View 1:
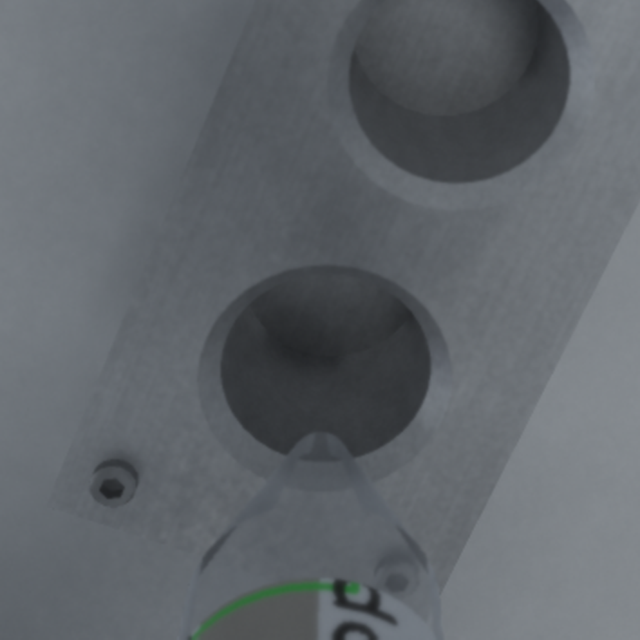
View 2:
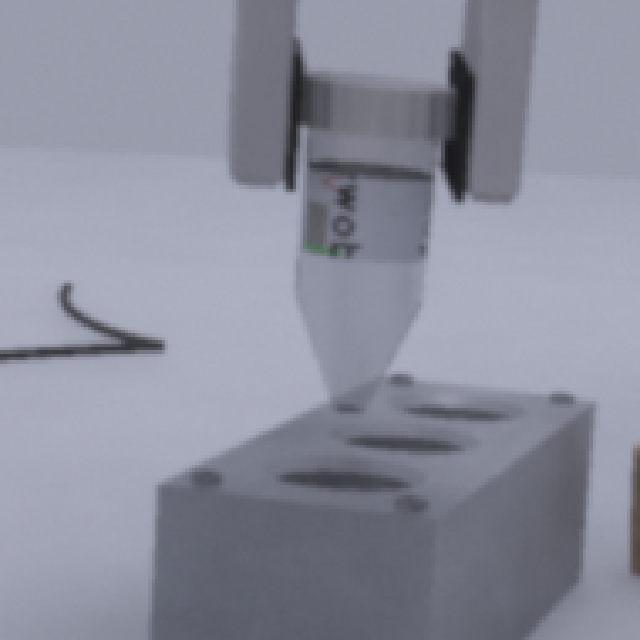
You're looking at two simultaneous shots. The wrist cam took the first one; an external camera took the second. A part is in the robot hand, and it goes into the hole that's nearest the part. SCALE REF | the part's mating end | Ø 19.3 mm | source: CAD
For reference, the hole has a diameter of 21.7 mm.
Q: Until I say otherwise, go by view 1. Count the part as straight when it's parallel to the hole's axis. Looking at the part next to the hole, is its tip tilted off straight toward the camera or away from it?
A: Its tip is tilted off toward the camera.
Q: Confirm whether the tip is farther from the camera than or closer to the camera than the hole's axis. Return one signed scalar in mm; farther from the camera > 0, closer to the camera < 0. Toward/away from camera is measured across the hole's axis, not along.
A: 1.0
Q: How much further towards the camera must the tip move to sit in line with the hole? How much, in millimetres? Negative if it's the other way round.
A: 1.0
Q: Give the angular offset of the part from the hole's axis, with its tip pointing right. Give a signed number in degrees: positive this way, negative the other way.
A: -1.2
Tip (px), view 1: [319, 454]
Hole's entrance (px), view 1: [325, 381]
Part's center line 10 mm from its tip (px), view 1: [316, 536]
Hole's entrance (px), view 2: [344, 472]
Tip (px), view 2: [348, 409]
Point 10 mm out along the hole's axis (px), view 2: [348, 409]
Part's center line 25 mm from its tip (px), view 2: [363, 248]
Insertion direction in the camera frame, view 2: [-0.09, 0.98, 0.19]
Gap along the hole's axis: 10.1 mm
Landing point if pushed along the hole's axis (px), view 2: [344, 474]
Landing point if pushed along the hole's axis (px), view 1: [324, 390]
